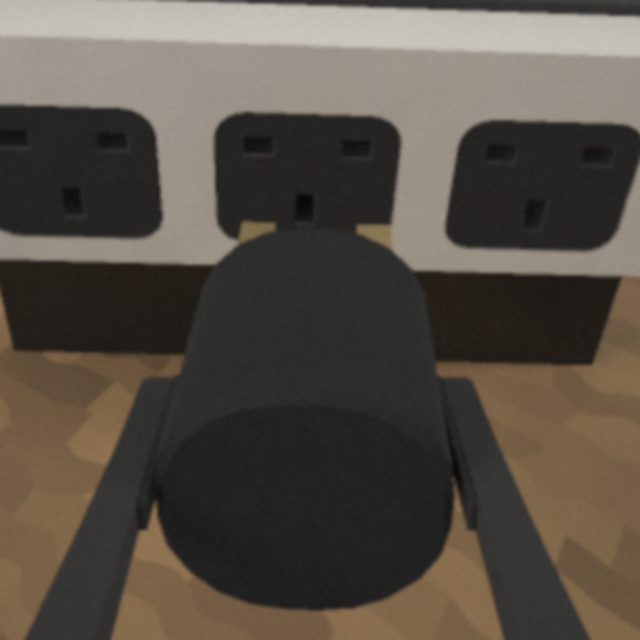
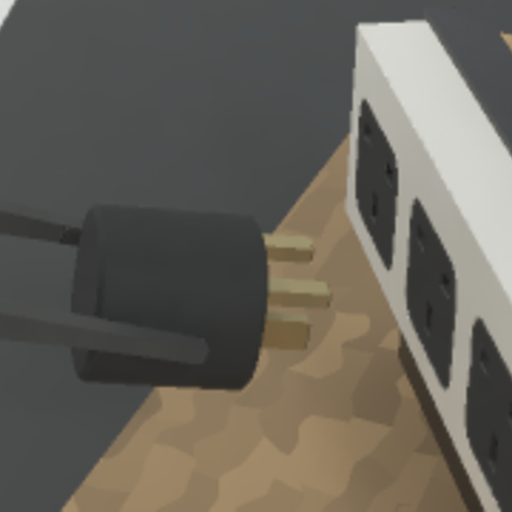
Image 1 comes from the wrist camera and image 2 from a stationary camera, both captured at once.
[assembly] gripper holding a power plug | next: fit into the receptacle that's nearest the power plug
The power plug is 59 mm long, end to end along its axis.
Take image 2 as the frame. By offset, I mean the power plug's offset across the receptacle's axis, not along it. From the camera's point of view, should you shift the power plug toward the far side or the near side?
The far side
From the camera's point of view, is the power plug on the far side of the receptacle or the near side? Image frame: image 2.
The near side
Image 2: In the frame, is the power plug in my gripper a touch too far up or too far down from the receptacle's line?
down
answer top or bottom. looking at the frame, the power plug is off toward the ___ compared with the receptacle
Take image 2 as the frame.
bottom
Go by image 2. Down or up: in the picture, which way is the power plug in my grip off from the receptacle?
down
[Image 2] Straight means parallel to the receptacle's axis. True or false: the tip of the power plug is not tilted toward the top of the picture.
True
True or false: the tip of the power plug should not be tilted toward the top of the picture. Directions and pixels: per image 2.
False
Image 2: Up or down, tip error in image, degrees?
Down 8°
